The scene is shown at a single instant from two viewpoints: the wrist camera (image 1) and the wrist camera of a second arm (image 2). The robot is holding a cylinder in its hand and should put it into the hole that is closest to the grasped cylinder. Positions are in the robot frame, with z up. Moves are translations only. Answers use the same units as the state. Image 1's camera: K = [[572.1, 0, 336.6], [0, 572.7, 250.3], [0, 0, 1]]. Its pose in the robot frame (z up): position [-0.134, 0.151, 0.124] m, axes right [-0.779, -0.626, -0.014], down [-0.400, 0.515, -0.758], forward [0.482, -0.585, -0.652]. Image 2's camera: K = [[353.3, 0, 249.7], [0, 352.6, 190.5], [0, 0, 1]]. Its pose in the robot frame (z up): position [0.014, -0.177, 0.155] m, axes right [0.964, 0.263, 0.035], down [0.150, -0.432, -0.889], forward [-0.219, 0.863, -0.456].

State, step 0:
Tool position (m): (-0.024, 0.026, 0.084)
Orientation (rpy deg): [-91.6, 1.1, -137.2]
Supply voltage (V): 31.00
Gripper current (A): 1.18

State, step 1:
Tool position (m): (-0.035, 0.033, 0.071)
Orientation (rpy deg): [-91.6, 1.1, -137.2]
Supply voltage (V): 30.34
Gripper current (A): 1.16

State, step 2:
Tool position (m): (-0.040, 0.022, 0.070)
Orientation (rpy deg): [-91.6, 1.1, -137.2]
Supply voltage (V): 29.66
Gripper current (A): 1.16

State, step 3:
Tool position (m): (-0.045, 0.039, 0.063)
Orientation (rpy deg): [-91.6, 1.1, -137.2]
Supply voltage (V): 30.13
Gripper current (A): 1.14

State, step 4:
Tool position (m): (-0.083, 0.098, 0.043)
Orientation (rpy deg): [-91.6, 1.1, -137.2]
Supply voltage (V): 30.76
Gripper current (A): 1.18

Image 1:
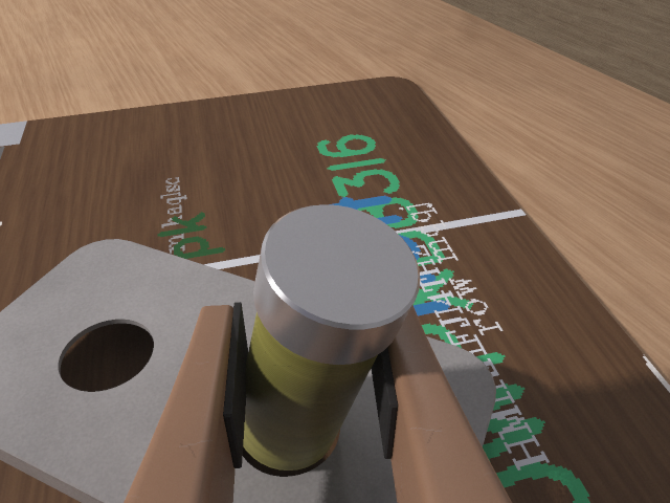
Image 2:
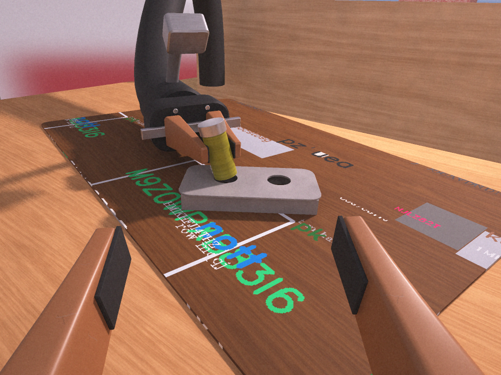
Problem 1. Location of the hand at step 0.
(-0.024, 0.026, 0.084)

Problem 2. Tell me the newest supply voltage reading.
30.76 V

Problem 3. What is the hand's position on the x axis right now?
-0.083 m
